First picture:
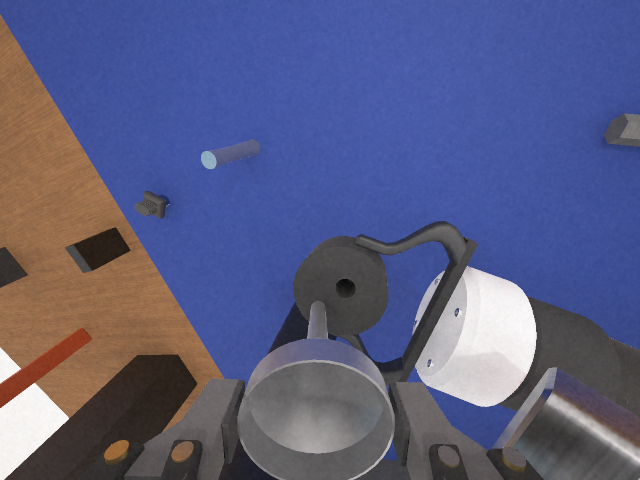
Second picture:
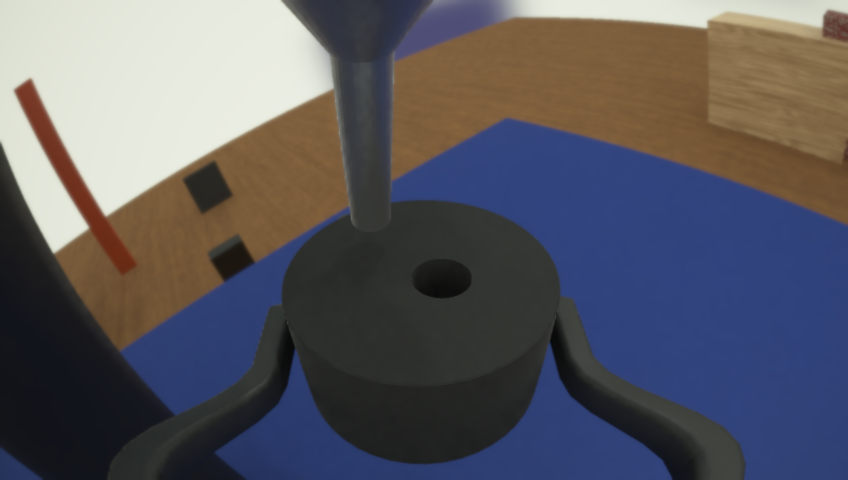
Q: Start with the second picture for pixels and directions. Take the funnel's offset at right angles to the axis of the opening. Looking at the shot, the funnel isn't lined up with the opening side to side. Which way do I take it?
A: Right
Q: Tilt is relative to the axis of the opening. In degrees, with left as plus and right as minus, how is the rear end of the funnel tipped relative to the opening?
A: -2°
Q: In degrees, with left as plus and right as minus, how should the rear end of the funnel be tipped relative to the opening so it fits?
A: +2°
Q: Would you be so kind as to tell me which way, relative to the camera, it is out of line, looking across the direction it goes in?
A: Away from the camera
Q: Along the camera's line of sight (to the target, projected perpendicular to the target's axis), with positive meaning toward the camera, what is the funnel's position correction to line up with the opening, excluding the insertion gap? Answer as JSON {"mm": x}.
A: {"mm": 11.3}
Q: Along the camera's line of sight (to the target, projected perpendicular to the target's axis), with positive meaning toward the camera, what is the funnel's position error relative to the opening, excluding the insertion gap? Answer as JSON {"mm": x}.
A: {"mm": -11.3}
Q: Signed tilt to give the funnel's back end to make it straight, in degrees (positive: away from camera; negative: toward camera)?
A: +11°
